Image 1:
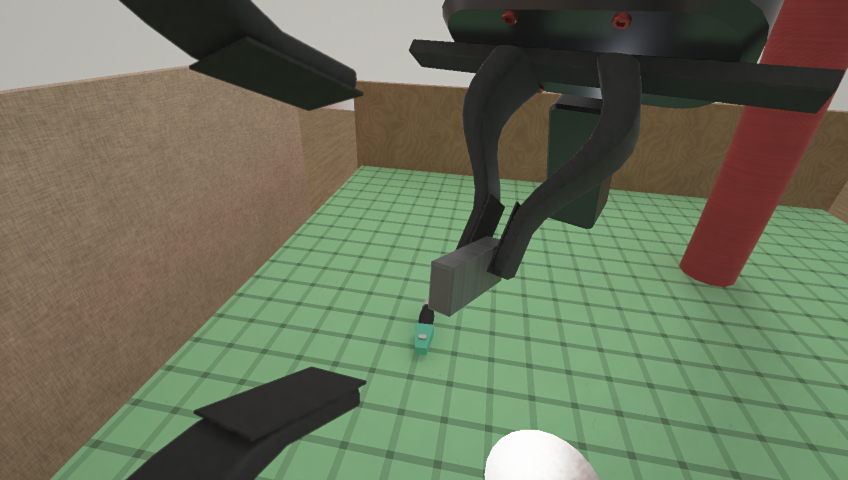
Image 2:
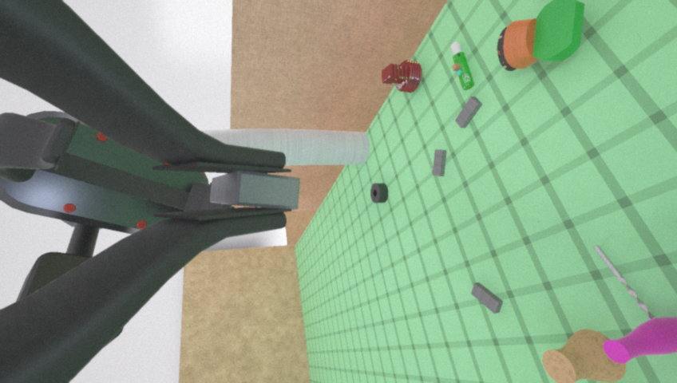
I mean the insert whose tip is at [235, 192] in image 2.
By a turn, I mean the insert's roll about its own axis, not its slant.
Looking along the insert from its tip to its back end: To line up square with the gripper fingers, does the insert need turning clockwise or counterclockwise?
clockwise
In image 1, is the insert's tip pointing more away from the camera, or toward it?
toward
